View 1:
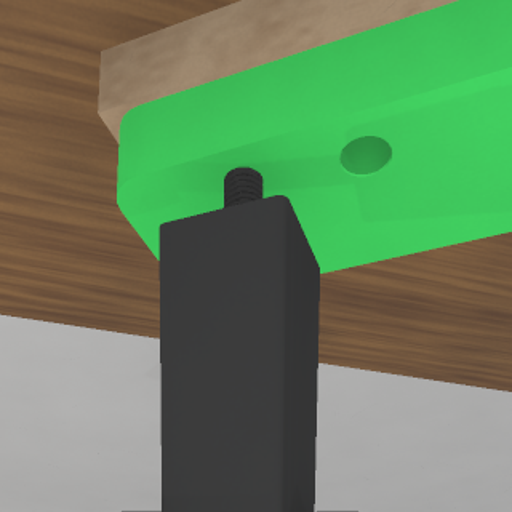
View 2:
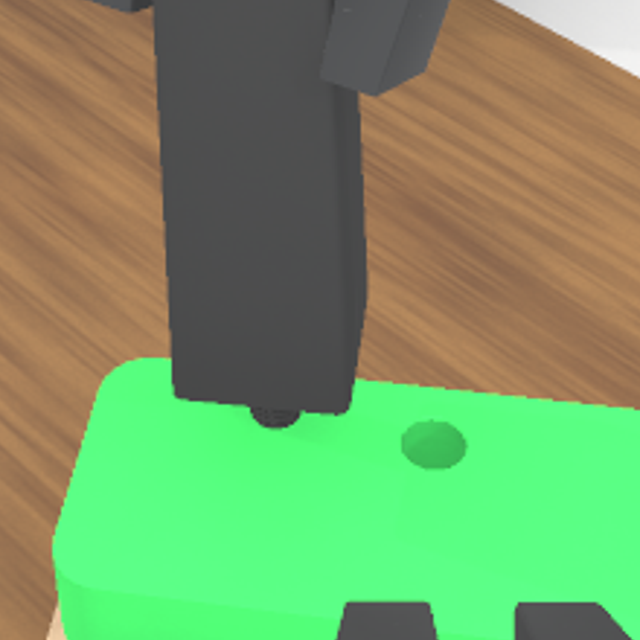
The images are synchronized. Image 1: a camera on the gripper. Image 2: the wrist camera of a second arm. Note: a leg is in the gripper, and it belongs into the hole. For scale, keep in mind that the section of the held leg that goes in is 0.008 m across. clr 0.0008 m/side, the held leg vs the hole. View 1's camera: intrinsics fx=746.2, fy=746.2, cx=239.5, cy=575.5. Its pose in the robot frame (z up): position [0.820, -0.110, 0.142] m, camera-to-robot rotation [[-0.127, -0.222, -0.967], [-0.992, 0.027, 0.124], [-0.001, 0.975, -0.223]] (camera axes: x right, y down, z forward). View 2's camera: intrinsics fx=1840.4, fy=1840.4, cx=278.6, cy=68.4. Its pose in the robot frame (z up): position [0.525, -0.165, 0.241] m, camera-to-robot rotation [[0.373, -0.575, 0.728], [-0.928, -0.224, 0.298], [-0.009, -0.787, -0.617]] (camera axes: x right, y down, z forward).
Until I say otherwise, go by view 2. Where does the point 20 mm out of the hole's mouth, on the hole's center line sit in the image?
(439,348)
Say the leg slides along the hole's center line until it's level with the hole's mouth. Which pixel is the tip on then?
(276,411)
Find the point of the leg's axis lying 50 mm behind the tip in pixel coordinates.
(264,162)
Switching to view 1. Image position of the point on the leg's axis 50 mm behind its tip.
(241,418)
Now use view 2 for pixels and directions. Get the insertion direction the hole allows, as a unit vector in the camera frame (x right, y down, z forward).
[0.01, 0.79, 0.62]
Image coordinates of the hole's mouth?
(433,443)
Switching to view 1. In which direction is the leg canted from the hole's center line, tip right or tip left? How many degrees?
Right, 1 deg
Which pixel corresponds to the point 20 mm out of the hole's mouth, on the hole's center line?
(369,249)
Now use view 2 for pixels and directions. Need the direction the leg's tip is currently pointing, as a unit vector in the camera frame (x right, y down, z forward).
[0.03, 0.77, 0.64]
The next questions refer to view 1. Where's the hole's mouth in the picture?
(365,157)
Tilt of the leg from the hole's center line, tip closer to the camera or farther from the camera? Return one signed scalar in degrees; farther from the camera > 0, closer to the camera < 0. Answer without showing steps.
-2
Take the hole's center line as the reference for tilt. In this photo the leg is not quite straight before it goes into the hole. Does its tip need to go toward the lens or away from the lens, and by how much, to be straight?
Away from the lens, 2°
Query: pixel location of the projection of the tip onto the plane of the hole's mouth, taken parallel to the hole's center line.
(243,178)
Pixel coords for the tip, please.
(243,180)
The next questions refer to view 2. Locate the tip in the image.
(276,409)
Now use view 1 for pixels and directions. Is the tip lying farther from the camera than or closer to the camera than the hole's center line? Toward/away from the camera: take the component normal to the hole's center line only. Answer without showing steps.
Farther
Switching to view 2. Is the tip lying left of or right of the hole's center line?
Left
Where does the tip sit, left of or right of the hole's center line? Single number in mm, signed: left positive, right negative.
23.3
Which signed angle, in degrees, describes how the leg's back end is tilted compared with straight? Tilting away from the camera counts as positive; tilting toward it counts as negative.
-2°
